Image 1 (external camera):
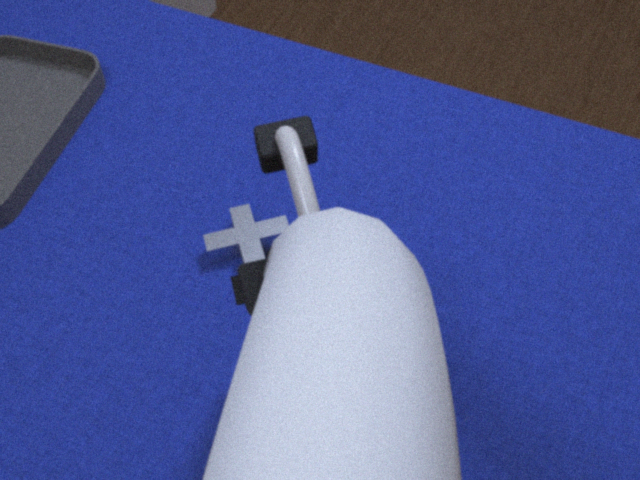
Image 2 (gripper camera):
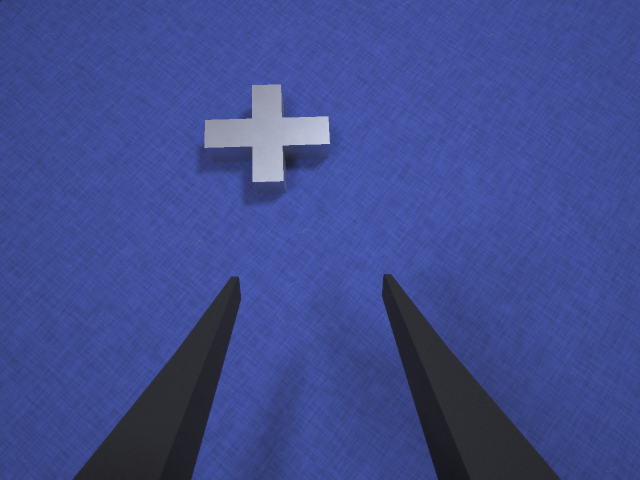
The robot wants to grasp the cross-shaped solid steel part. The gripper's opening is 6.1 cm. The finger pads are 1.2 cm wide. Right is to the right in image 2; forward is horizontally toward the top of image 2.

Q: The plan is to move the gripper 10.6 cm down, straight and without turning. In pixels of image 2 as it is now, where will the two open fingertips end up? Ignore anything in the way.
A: (269, 295) and (354, 294)

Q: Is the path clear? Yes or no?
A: No
